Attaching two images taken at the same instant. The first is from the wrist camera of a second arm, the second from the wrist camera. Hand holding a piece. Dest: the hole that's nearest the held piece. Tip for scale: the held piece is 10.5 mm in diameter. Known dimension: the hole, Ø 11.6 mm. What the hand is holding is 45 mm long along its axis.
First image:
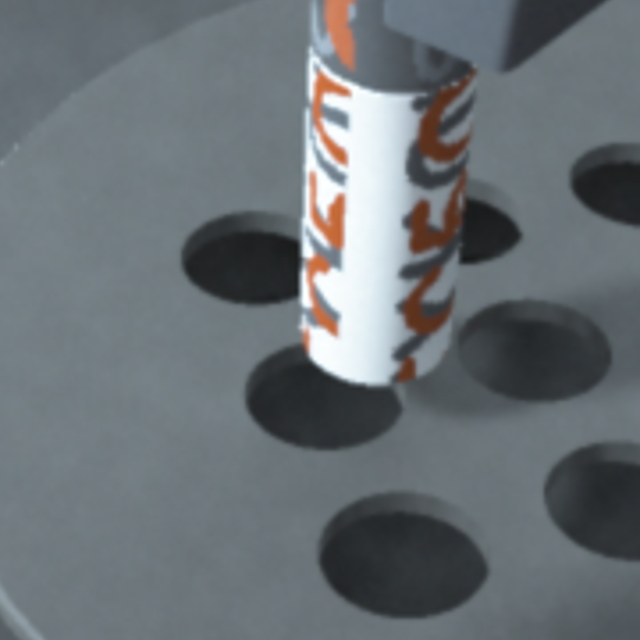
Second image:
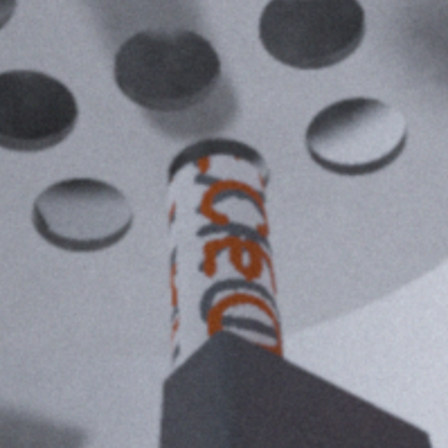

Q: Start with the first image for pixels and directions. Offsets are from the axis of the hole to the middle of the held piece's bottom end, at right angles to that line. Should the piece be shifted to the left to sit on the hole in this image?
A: Yes
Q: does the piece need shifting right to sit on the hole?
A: no
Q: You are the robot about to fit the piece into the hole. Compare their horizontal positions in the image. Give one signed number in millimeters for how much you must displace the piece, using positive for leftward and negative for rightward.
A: +3.5 mm
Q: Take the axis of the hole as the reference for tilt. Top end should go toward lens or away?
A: away
